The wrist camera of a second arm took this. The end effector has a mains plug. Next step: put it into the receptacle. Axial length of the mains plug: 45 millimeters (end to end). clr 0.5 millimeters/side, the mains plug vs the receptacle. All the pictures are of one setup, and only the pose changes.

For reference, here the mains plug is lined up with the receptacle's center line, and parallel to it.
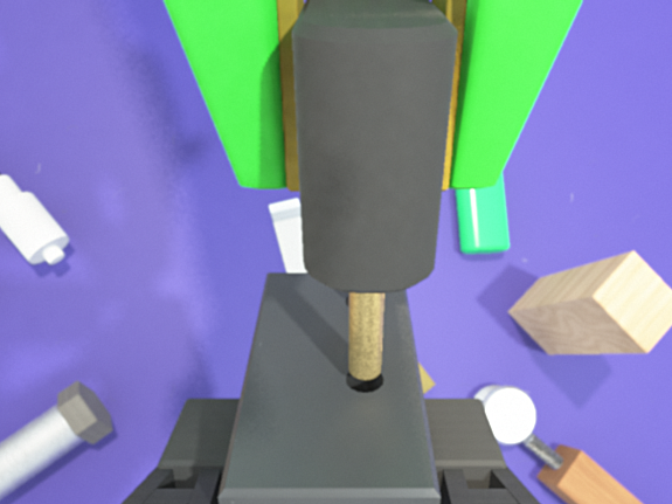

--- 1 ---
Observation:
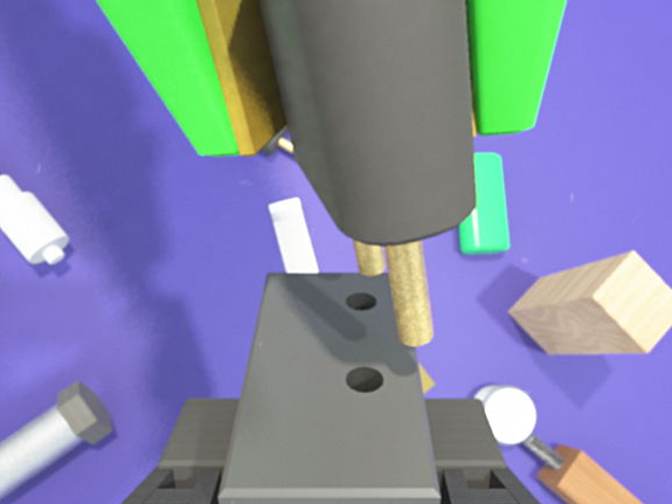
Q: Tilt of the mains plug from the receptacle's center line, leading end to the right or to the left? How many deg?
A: 10° right
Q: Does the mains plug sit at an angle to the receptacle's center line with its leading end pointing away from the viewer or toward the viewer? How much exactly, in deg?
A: 0°
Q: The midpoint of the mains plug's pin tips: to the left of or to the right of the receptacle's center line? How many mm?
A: 4 mm right

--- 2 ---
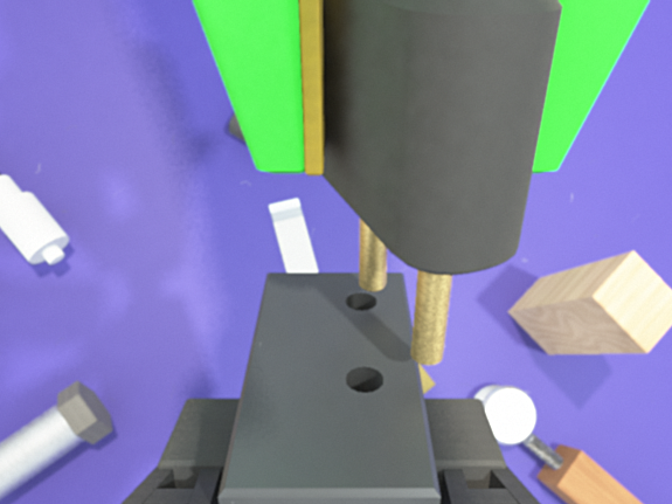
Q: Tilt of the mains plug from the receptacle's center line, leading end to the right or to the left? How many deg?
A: 0°
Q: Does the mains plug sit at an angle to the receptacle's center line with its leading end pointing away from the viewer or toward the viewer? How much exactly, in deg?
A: 0°
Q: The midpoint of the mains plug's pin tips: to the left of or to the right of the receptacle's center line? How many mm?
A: 5 mm right

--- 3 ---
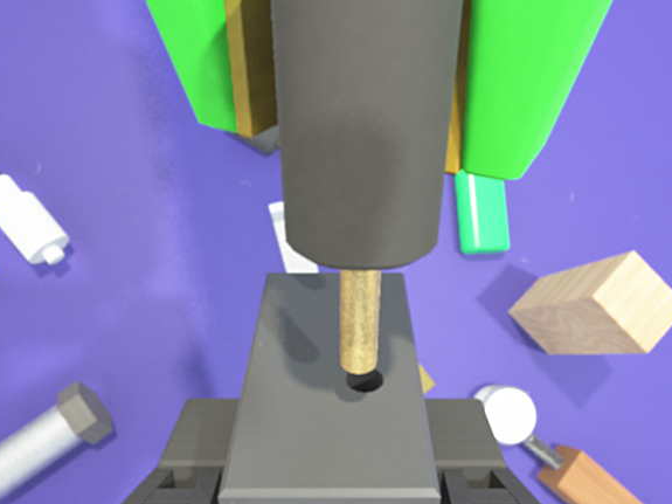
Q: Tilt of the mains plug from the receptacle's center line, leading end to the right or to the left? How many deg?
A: 0°
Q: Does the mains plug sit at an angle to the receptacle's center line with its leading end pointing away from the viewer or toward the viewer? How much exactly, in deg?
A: 0°
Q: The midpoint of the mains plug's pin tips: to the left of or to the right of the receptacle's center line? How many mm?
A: 1 mm left

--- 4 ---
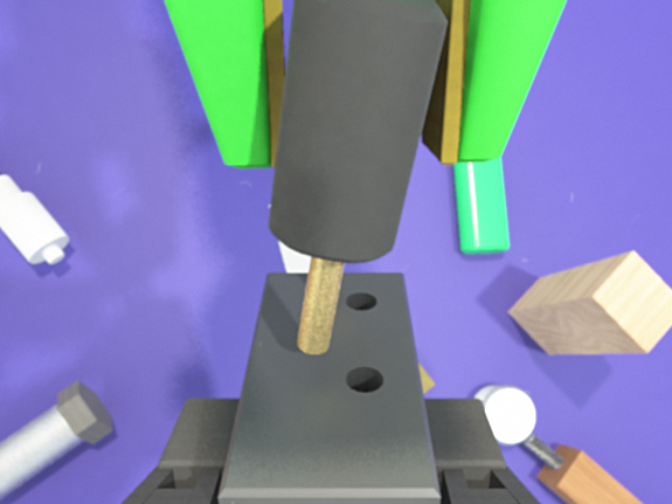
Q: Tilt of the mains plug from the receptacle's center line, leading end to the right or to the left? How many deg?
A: 10° left
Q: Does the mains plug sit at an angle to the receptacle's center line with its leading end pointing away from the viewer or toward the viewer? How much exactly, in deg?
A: 2° toward
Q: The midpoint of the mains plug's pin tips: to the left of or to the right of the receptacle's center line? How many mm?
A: 6 mm left

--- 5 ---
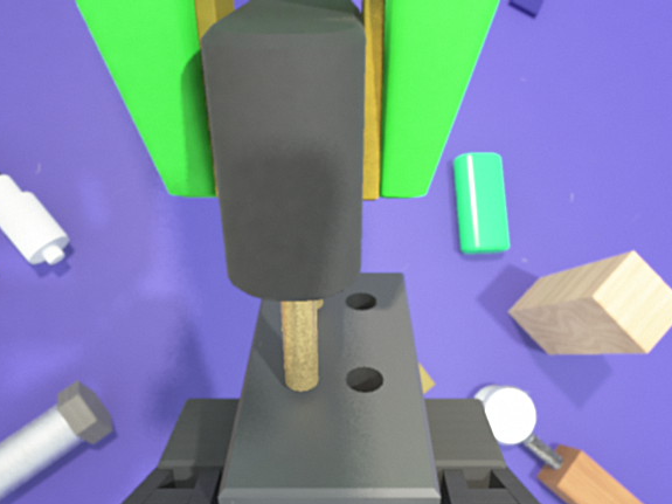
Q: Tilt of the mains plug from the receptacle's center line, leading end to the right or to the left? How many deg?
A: 0°
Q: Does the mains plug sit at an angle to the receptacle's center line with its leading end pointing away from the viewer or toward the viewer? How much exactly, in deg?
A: 2° toward
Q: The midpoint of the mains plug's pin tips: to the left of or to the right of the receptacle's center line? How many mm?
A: 9 mm left

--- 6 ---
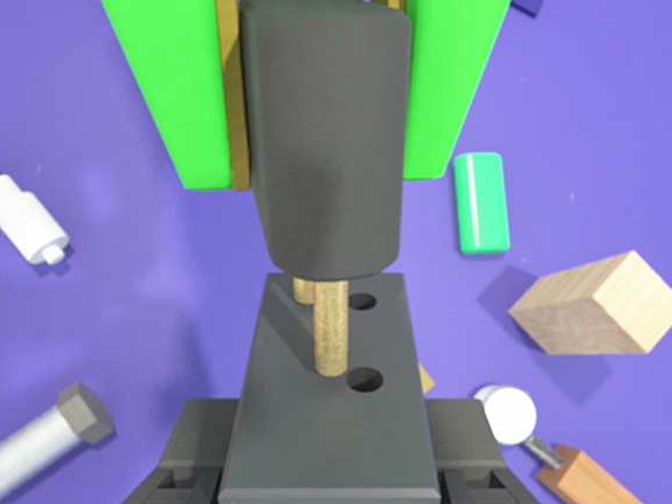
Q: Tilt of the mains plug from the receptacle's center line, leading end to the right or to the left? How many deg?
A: 0°
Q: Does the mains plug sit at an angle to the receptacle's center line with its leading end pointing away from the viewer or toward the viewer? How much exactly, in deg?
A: 3° toward
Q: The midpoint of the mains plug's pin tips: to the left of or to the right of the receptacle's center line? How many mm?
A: 7 mm left
